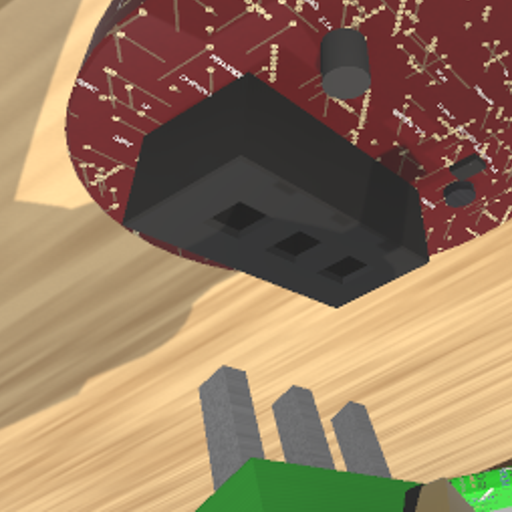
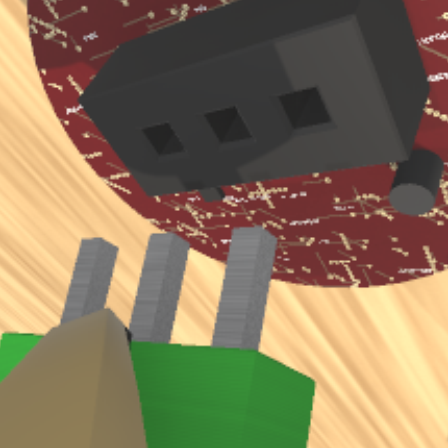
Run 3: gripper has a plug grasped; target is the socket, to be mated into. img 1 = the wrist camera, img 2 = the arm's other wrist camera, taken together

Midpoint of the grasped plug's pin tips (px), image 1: (291, 397)
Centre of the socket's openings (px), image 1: (297, 247)
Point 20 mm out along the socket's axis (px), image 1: (296, 389)
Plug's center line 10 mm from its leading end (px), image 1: (313, 476)
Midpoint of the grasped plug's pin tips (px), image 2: (170, 238)
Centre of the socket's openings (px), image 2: (226, 129)
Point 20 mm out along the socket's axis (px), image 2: (168, 233)
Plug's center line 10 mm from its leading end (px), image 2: (153, 317)
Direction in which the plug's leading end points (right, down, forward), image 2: [0.20, -0.94, 0.27]
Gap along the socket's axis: 21.0 mm
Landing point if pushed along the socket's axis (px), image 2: (230, 128)
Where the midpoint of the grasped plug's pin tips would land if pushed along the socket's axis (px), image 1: (293, 246)
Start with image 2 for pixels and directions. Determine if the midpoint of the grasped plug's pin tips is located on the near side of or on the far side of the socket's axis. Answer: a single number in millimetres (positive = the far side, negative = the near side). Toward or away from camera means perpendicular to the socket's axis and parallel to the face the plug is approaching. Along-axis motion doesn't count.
-0.6
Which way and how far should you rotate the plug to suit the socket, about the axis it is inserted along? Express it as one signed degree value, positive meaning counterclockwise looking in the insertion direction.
+2°
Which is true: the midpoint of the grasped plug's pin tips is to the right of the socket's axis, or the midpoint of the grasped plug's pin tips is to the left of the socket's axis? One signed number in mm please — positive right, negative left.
+0.5
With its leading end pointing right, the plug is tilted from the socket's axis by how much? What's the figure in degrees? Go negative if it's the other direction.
-16
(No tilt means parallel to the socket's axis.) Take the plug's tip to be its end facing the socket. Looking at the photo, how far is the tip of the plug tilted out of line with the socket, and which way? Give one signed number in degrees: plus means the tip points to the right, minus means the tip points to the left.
-16°
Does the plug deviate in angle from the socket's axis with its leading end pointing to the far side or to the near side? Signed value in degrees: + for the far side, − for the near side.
-13
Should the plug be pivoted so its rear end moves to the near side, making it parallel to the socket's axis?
Yes
